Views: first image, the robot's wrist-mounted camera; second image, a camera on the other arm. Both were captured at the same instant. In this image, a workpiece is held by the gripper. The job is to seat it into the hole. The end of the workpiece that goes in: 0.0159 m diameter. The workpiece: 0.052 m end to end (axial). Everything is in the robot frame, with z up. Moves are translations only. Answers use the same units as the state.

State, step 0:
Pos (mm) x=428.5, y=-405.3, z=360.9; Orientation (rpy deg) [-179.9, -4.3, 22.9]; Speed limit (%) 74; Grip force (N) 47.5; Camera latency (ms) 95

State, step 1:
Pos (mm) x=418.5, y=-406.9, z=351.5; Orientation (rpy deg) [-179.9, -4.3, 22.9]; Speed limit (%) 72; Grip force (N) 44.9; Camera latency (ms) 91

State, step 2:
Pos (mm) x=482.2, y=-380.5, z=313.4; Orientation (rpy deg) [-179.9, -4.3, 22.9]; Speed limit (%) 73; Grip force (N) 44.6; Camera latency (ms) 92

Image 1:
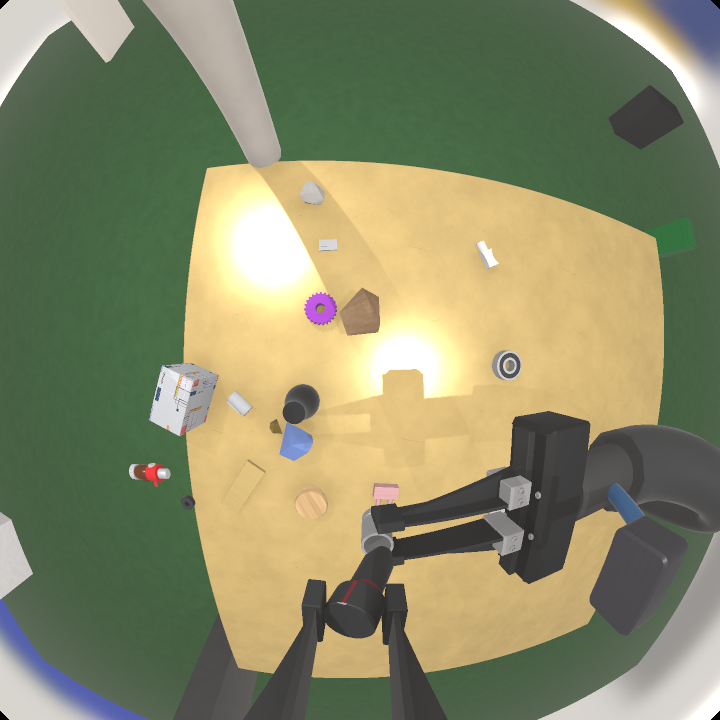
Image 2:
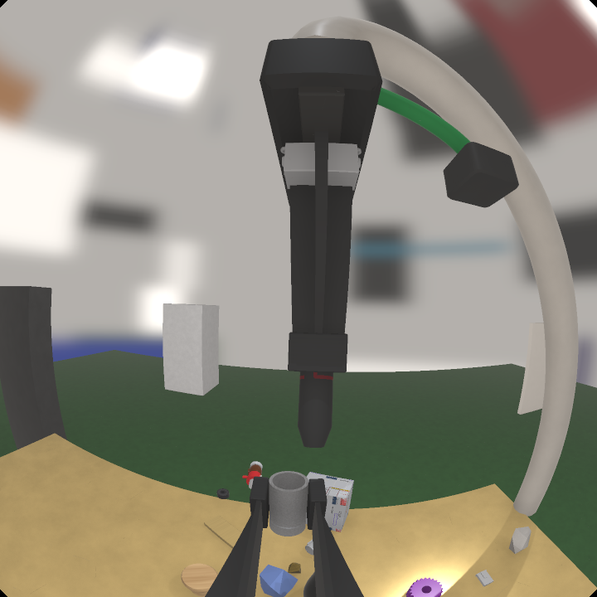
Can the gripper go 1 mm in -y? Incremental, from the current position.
x=0.0, y=-1.0, z=0.0
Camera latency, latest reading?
92 ms
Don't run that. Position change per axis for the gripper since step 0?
x=53.7, y=24.8, z=-47.5
